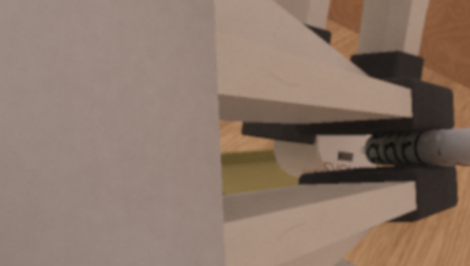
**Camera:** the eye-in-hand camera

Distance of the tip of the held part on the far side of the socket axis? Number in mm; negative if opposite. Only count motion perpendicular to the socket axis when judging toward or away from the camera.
-0.5
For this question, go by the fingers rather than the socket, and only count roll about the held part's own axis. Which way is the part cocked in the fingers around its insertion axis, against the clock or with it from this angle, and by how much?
With the clock, 9°
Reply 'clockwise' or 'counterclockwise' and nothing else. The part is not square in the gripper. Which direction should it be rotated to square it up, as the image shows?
counterclockwise
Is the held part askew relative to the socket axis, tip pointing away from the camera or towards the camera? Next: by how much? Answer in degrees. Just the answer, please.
0°
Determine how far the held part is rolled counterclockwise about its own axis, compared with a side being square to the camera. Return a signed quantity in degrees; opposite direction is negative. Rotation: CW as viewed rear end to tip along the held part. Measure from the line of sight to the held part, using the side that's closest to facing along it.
-8
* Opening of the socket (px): (345, 156)
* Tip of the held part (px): (367, 150)
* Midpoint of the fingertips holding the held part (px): (404, 149)
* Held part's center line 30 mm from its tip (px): (447, 147)
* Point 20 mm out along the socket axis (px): (391, 154)
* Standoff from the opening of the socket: 10.7 mm
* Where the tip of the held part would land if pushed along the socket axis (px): (343, 151)
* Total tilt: 0°
